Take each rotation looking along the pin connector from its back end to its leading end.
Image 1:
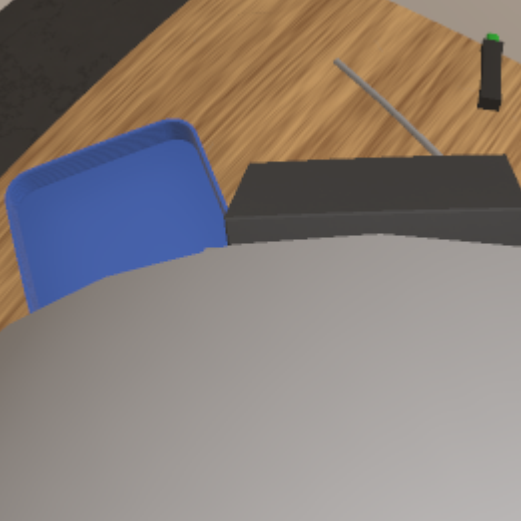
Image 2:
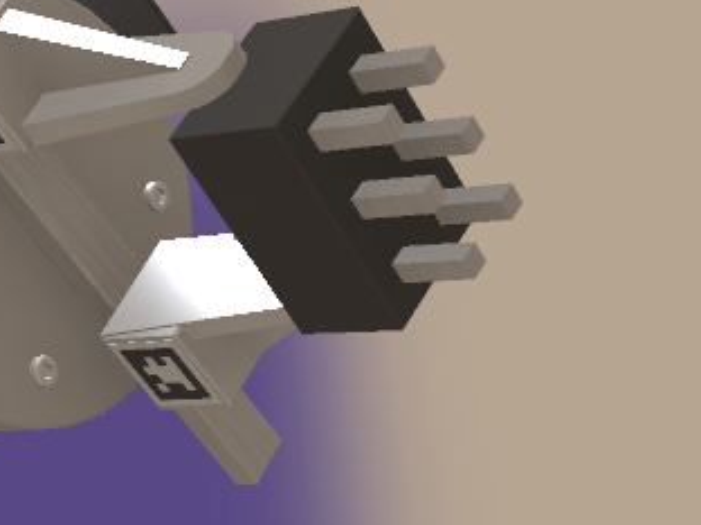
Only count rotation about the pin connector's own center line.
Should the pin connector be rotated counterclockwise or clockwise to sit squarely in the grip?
clockwise
